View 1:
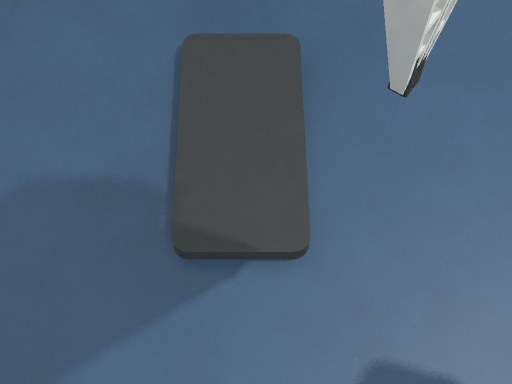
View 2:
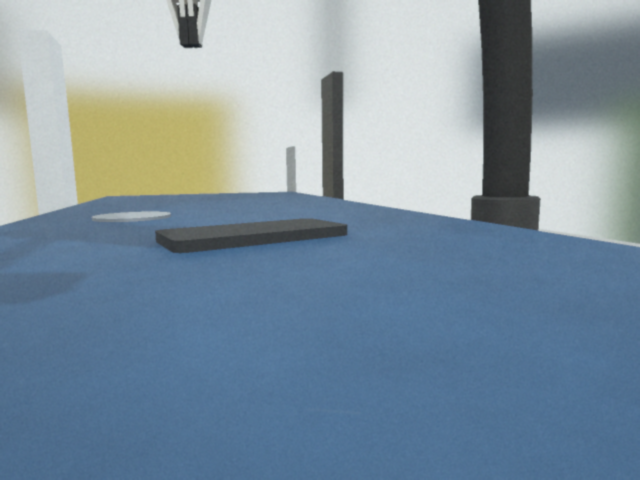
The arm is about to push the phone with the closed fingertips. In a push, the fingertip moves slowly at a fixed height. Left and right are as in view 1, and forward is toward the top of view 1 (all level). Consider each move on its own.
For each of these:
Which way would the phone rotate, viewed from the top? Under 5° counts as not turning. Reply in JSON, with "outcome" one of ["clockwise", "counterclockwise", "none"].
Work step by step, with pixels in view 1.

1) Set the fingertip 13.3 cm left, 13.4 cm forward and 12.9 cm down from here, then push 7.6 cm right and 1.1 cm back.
Center of mass: (241, 137)
Path: (135, 46) to (256, 61)
Looking along the push, its line passes 5.9 cm left of the center of mass.
Pushing on the left turns it clockwise.
Answer: {"outcome": "clockwise"}

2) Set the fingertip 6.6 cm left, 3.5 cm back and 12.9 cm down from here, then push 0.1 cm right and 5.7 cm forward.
Center of mass: (241, 137)
Path: (237, 294) to (240, 200)
Looking along the push, its line passes 0.1 cm right of the center of mass.
That leaves almost no lever to turn it.
Answer: {"outcome": "none"}

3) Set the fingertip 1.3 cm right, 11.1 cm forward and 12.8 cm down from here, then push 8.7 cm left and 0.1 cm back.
Center of mass: (241, 137)
Path: (368, 77) to (227, 76)
Looking along the push, its line passes 4.5 cm right of the center of mass.
Pushing on the right turns it counterclockwise.
Answer: {"outcome": "counterclockwise"}

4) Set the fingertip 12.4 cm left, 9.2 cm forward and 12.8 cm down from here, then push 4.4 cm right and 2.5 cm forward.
Center of mass: (241, 137)
Path: (143, 99) to (218, 68)
Looking along the push, its line passes 5.3 cm left of the center of mass.
Pushing on the left turns it clockwise.
Answer: {"outcome": "clockwise"}

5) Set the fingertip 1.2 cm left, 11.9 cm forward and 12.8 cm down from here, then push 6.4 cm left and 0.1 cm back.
Center of mass: (241, 137)
Path: (327, 66) to (225, 66)
Looking along the push, its line passes 5.4 cm right of the center of mass.
Pushing on the right turns it counterclockwise.
Answer: {"outcome": "counterclockwise"}

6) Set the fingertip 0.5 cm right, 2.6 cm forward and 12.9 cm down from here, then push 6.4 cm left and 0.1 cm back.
Center of mass: (241, 137)
Path: (365, 195) to (251, 195)
Looking along the push, its line passes 4.0 cm left of the center of mass.
Pushing on the left turns it clockwise.
Answer: {"outcome": "clockwise"}

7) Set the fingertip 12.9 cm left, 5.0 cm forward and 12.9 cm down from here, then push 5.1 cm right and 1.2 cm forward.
Center of mass: (241, 137)
Path: (129, 157) to (219, 141)
The line of the push goes through the center of mass.
That leaves almost no lever to turn it.
Answer: {"outcome": "none"}
